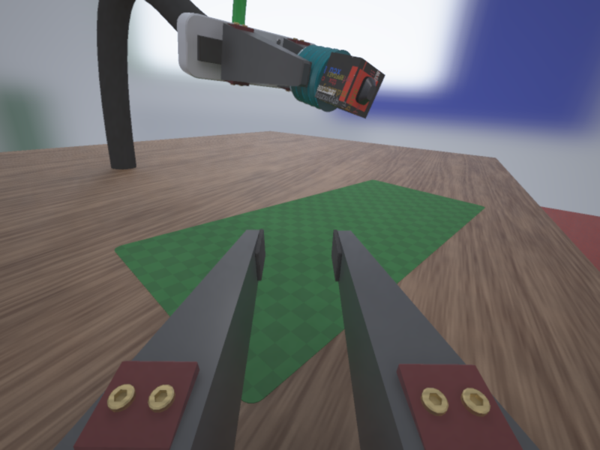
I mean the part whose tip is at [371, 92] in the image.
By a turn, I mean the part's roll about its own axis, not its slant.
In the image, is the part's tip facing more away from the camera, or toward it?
Toward
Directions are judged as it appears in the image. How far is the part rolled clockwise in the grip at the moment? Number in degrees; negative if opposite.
13
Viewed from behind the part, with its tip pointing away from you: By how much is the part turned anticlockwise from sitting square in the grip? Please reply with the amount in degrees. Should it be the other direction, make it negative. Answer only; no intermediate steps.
13
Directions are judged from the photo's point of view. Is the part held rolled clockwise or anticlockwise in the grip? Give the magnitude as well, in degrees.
13° clockwise
